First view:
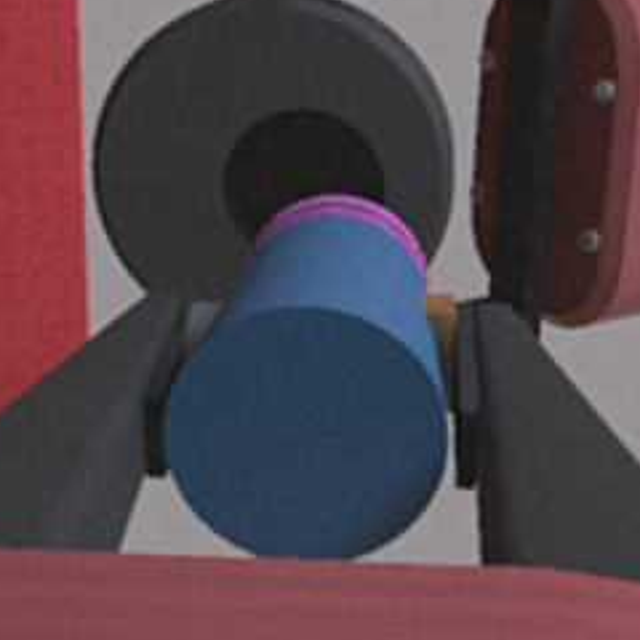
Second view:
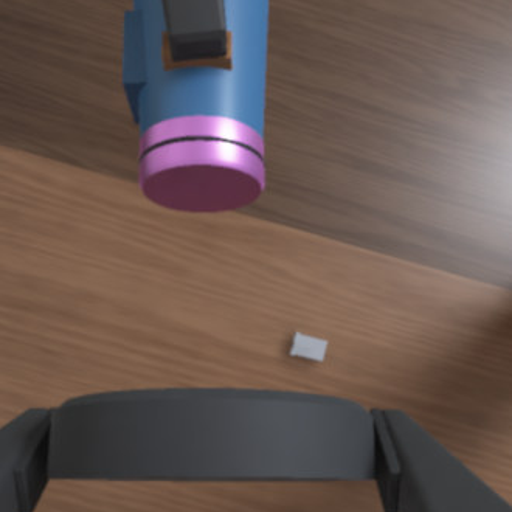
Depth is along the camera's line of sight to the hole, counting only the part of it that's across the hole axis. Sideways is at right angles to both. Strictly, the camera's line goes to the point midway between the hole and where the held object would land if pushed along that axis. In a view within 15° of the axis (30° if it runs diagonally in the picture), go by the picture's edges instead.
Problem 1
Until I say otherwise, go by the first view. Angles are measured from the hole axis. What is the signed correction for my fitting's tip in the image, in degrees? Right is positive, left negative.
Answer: 2°

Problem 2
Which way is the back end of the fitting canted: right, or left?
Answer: It's canted right.

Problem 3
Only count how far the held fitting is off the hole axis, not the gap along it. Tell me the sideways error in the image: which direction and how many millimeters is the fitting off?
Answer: Right, 11.3 mm

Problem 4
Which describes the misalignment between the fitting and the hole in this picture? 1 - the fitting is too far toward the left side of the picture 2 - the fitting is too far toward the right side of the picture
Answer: 2

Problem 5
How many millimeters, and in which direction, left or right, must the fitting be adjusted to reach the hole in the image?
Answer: 11.3 mm, left
